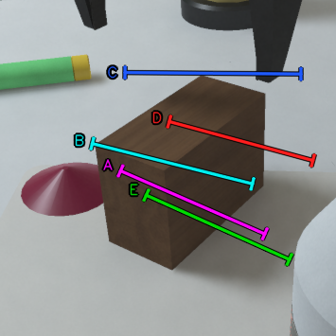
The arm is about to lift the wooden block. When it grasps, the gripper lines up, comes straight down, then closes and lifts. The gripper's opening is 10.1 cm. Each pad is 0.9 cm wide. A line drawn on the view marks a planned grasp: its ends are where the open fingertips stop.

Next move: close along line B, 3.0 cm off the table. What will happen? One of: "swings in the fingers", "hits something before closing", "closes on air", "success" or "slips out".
success
